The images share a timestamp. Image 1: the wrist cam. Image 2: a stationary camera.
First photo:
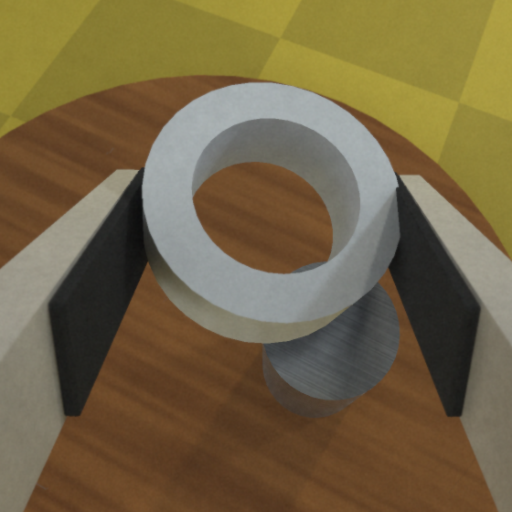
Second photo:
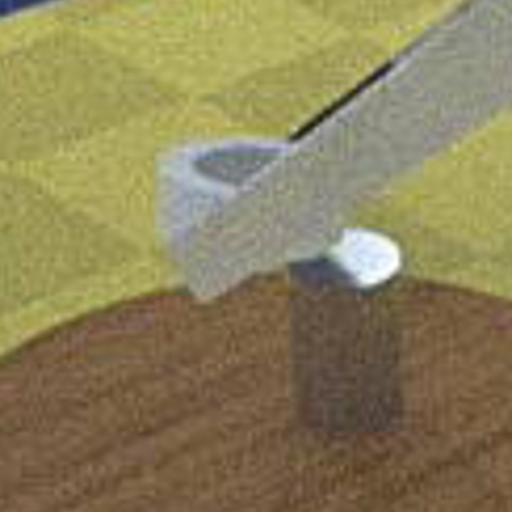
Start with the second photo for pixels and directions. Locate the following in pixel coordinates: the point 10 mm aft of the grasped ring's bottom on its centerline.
(253, 180)
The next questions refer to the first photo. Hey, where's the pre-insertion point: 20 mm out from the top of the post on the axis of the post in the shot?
(347, 292)
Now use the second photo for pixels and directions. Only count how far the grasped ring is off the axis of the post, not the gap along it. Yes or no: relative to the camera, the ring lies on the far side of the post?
No
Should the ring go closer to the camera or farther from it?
Farther
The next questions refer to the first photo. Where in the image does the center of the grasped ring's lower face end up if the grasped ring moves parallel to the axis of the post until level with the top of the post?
(261, 248)
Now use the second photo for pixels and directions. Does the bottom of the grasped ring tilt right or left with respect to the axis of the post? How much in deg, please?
left, 5 deg
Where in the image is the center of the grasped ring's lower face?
(251, 230)
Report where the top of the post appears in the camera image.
(342, 258)
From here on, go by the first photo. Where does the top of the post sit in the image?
(331, 327)
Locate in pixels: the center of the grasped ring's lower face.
(261, 227)
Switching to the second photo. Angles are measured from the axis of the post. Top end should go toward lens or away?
toward
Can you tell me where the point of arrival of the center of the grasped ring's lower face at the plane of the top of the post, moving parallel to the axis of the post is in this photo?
(254, 272)
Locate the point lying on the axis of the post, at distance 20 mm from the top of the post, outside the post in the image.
(338, 168)
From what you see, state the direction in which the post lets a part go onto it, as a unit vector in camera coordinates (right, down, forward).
[-0.05, 0.85, 0.52]
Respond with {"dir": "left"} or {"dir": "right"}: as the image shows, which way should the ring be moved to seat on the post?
{"dir": "right"}
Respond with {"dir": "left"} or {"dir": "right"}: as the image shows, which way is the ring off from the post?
{"dir": "left"}
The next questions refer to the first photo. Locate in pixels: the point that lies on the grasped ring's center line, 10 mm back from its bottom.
(274, 200)
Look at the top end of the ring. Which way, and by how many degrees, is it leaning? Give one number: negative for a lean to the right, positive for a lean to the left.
-10°
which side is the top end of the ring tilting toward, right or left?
right
